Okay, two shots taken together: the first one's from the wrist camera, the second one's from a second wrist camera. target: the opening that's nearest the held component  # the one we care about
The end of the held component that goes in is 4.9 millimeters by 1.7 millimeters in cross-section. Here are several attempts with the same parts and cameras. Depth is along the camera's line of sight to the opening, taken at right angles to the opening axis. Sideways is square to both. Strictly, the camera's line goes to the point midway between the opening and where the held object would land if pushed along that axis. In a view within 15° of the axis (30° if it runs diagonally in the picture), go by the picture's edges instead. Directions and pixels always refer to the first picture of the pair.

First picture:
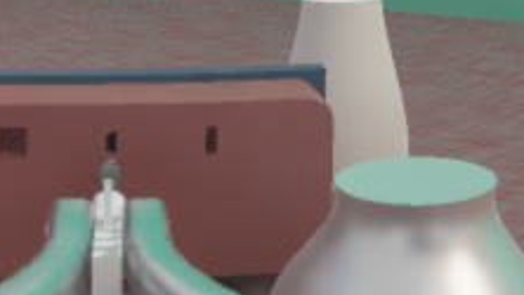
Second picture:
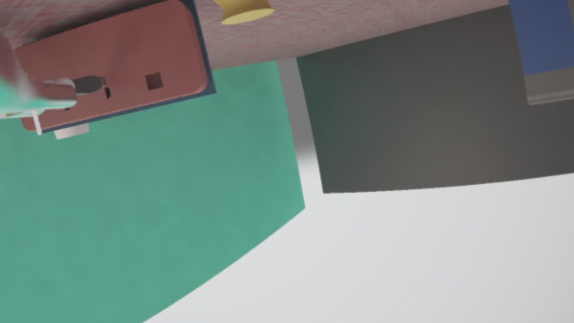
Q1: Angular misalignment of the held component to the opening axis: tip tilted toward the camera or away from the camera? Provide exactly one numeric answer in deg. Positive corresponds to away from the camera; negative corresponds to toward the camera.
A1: 5
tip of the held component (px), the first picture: [110, 167]
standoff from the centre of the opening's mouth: 2.8 mm

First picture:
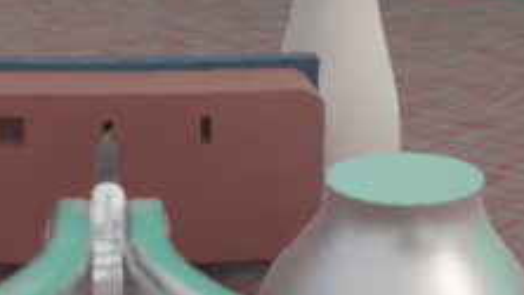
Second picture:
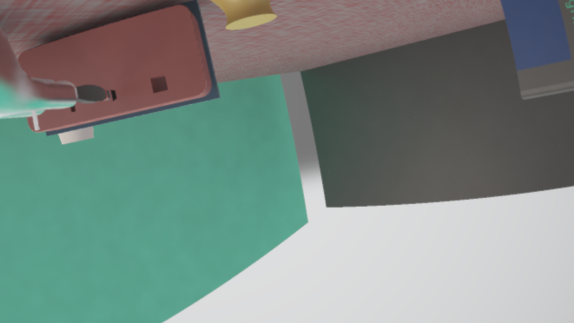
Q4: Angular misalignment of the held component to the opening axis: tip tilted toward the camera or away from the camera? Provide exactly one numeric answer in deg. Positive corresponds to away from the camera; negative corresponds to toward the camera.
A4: 0
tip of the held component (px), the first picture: [107, 140]
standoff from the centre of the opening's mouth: 6.9 mm

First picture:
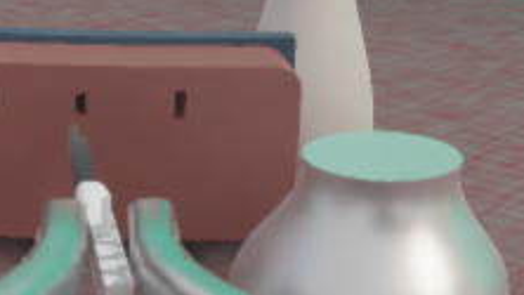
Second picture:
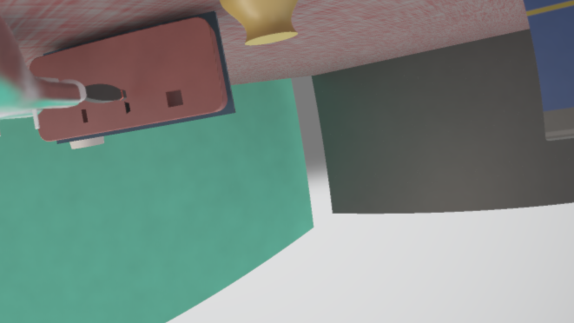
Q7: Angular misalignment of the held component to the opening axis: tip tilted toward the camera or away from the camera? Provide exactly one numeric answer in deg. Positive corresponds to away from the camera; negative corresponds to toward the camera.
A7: -1
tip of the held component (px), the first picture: [72, 134]
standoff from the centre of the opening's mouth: 5.3 mm

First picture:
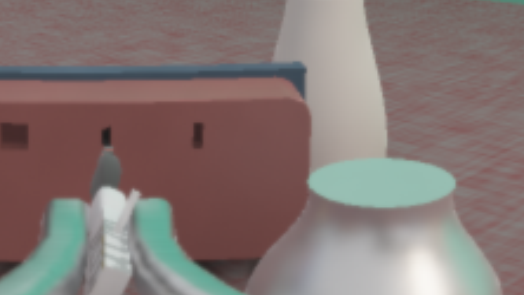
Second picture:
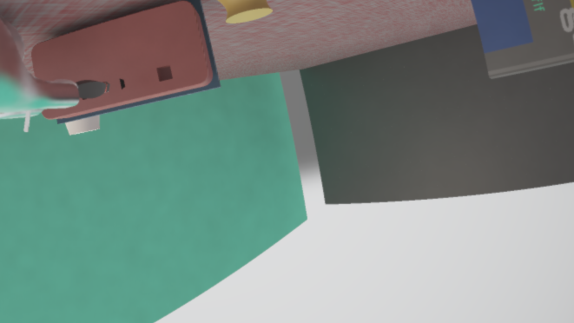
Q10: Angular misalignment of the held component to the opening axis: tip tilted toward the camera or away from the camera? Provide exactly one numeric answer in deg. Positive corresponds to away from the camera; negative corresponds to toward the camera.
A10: 4
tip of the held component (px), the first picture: [105, 154]
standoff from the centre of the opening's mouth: 21.5 mm

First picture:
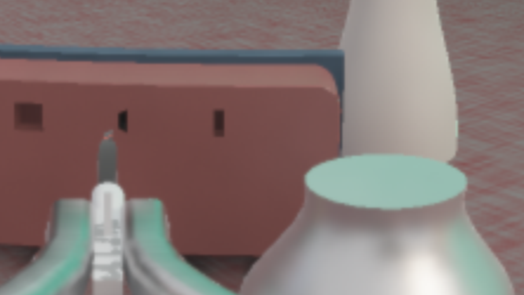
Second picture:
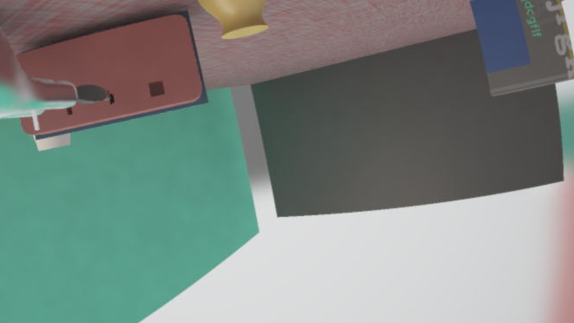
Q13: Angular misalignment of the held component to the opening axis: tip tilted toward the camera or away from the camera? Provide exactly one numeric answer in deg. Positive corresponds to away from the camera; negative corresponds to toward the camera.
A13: 4
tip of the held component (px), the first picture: [107, 140]
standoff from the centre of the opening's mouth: 12.4 mm
